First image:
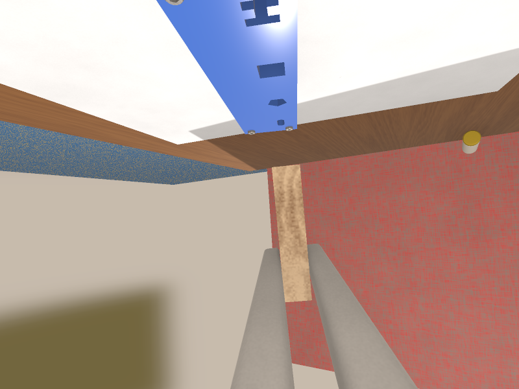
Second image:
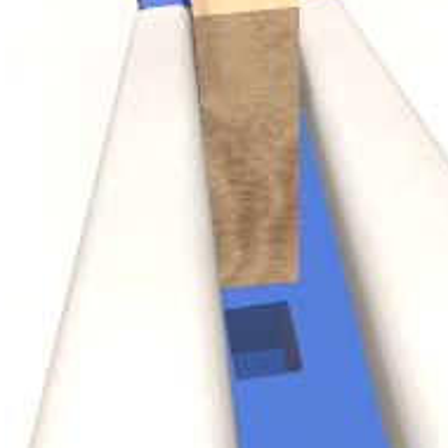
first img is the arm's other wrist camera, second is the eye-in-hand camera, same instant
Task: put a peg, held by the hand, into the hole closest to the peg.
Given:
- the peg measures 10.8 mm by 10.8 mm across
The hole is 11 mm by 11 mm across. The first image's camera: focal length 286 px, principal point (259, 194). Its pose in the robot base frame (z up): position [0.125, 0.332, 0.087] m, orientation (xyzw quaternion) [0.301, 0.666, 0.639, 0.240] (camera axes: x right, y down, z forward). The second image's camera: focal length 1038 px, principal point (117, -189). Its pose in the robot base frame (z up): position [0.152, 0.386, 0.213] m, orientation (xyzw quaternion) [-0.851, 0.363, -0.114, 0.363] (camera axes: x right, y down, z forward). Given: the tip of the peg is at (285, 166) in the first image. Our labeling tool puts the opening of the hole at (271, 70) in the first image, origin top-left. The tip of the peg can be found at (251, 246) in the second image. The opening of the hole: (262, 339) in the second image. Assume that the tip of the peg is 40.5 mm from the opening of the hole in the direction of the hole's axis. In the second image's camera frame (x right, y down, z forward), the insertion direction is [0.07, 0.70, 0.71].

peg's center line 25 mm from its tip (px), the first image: (290, 227)
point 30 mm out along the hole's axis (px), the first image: (276, 141)
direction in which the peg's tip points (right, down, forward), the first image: [-0.10, -0.99, -0.07]
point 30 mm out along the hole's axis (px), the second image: (268, 269)
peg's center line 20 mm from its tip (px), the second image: (248, 160)
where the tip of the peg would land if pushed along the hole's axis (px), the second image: (246, 345)
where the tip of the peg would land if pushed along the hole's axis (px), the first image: (278, 69)

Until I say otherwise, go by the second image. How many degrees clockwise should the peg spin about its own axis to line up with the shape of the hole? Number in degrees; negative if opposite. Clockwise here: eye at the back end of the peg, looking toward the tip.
-4.2

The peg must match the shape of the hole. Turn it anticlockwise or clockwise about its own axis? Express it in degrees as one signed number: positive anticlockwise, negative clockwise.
4.2

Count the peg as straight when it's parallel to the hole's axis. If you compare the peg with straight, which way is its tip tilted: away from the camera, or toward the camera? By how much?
Toward the camera, 7.5 degrees

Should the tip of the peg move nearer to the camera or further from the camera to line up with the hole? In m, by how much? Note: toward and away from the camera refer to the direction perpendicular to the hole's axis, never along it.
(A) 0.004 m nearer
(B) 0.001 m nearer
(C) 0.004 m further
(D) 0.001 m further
D

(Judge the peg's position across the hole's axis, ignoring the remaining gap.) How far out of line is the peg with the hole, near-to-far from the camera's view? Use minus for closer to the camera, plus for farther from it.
-1 mm

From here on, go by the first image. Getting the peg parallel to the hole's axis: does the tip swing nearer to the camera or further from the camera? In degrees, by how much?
8.0° further

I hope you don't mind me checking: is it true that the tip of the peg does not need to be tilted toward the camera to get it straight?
Yes
